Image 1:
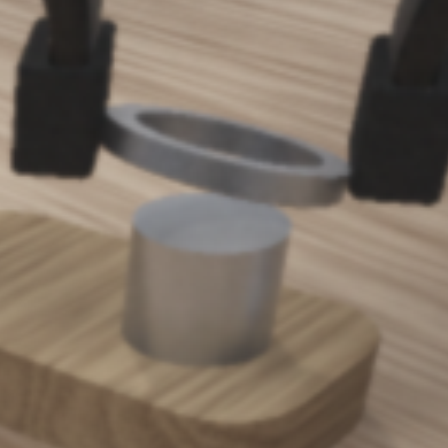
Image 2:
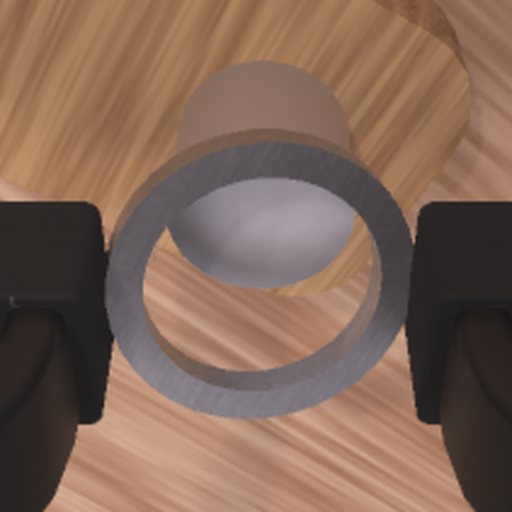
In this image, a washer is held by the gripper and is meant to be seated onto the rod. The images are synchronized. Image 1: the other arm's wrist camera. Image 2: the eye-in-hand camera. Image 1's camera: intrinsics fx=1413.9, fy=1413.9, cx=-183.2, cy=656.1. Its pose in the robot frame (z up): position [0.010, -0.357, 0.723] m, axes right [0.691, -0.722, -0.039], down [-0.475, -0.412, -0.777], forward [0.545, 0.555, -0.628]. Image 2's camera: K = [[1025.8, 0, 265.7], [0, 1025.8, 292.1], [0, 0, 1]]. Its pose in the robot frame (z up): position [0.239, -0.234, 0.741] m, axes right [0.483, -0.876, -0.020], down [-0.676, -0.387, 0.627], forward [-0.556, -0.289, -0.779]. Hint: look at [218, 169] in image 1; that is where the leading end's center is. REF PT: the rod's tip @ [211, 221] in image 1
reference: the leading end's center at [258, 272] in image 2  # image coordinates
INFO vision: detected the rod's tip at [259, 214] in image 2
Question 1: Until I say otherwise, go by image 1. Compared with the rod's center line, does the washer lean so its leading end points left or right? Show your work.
Leading end at [218, 169]
10 mm back along its center line: [244, 90]
If it were straight, that would be at [229, 91]
The difference has a component of 14.5 px right
At about 8.07 px/mm, that's 14.5 / 8.07 = 1.8 mm
Its rear end leans asin(1.8 / 10) = 10° that way, so its leading end points left
=> Left
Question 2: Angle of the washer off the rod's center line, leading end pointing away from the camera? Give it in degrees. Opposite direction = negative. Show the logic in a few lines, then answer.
If it were straight, the washer would be seen about 70° from end-on
It's seen about 80° from end-on
Its rear end leans 80 - 70 = 10° farther from the camera, so its leading end points closer to the camera
=> -10
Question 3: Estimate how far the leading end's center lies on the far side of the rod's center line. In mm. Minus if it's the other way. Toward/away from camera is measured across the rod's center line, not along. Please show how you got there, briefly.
Image 1: leading end at [218, 169], rod at [211, 221]
Image 2: leading end at [258, 272], rod at [259, 214]
Let g be the gap along the axis, d the offset away from image 1's camera, and s the offset to the right in image 1
s ≈ 0.0 mm
In image 1 it looks 6.6 mm out along the axis: 0.93 g + 0.37 d = 6.6
In image 2 it looks 6.2 mm out along the axis: 0.57 g - 0.82 d - 0.03 s = 6.2
Solving: g = 7.9 mm, d = -2.1 mm
=> -2.1
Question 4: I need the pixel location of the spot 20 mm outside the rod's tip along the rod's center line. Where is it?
[232, 69]
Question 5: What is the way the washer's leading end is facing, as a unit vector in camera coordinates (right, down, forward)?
[-0.18, 0.83, 0.52]
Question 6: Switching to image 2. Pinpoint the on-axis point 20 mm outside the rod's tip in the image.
[254, 331]
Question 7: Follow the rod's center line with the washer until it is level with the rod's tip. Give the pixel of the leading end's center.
[259, 229]
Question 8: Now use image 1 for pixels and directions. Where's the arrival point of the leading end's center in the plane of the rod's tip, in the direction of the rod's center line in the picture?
[210, 227]
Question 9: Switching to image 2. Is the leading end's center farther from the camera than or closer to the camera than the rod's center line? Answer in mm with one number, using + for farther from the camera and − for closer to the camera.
+2.1
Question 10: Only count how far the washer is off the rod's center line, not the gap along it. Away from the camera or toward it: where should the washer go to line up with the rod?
Toward it
